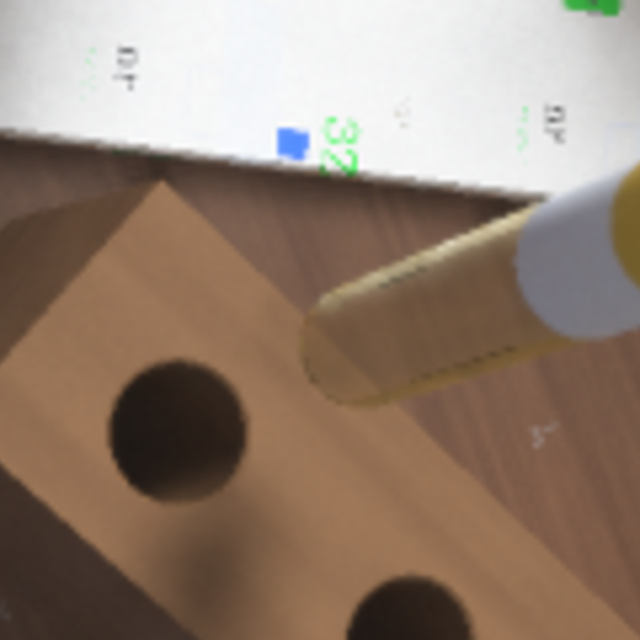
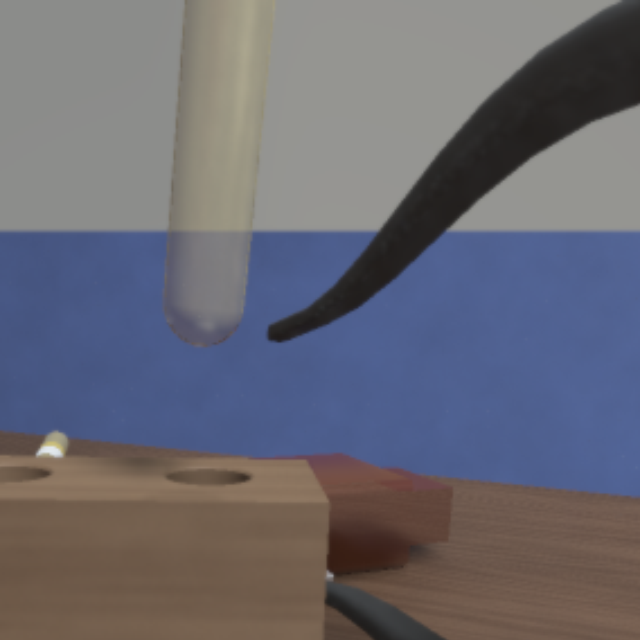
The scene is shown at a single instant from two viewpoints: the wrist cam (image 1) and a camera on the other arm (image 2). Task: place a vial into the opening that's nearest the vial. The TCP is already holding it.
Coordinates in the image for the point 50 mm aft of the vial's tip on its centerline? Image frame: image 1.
(582, 266)
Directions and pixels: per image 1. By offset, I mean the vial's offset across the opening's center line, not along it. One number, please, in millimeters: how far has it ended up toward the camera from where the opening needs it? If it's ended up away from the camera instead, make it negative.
-8 mm
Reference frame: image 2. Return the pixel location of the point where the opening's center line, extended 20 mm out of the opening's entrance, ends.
(209, 342)
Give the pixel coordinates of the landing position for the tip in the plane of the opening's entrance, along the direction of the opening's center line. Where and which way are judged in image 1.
(258, 361)
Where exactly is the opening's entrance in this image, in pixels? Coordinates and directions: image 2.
(208, 475)
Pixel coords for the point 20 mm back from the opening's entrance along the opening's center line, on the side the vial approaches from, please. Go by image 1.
(257, 431)
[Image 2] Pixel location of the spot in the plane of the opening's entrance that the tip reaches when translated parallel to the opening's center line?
(199, 490)
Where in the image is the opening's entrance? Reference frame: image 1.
(179, 434)
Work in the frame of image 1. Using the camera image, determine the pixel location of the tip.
(341, 353)
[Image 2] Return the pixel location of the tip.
(200, 345)
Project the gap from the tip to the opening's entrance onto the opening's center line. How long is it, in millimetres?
20 mm
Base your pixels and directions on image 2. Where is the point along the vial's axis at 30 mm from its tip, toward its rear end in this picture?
(221, 99)
